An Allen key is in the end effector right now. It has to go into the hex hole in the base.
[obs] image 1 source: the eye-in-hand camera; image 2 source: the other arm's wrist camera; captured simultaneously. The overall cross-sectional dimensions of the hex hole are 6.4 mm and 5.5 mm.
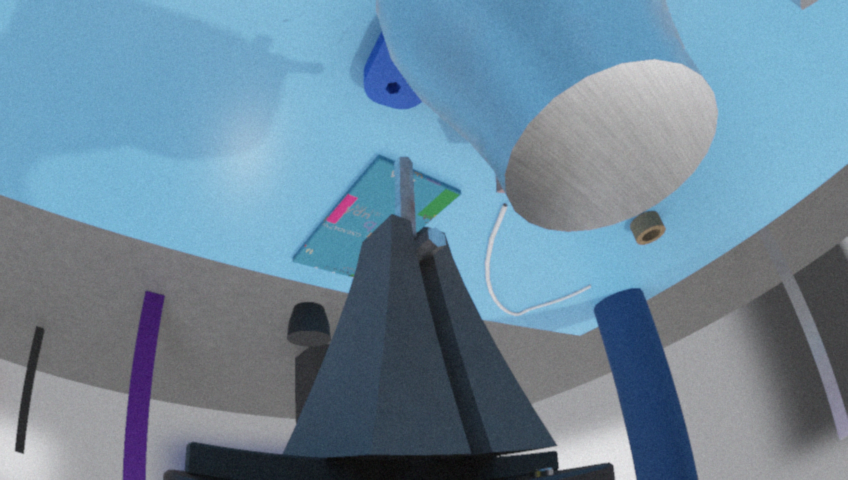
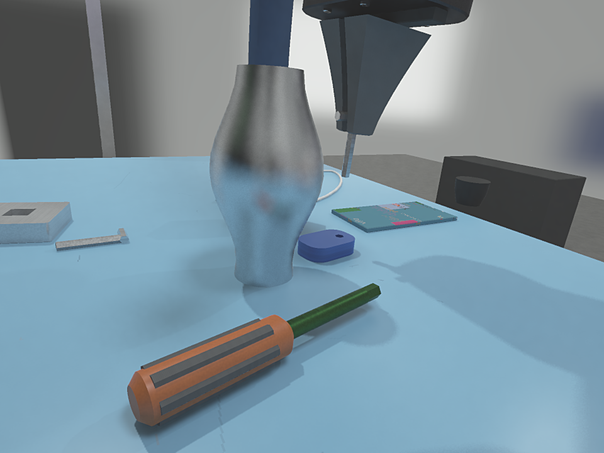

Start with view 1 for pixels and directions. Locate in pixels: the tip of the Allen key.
[403, 161]

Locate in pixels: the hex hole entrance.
[393, 88]

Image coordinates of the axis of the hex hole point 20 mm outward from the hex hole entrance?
[397, 119]

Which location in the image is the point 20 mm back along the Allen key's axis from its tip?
[405, 209]

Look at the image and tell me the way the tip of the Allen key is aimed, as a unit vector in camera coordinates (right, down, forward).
[-0.05, -0.79, 0.61]

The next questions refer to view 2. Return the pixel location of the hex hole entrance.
[339, 236]

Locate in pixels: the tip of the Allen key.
[344, 176]

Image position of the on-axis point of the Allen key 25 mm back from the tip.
[351, 138]

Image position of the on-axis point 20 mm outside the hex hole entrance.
[342, 208]

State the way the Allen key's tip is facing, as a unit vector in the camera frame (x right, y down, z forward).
[-0.12, 0.92, 0.39]

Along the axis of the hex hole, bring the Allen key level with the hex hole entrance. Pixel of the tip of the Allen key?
[338, 236]

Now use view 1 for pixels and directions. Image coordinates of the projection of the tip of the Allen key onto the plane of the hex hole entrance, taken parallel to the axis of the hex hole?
[393, 86]

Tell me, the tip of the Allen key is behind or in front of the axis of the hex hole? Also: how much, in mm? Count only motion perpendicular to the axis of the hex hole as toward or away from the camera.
In front, 0.6 mm

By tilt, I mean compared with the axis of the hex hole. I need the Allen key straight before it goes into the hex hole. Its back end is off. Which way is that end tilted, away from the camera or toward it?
Toward the camera.

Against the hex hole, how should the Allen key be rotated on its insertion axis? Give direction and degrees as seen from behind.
Anticlockwise 8°

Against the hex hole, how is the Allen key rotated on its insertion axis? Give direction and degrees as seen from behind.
Clockwise 8°
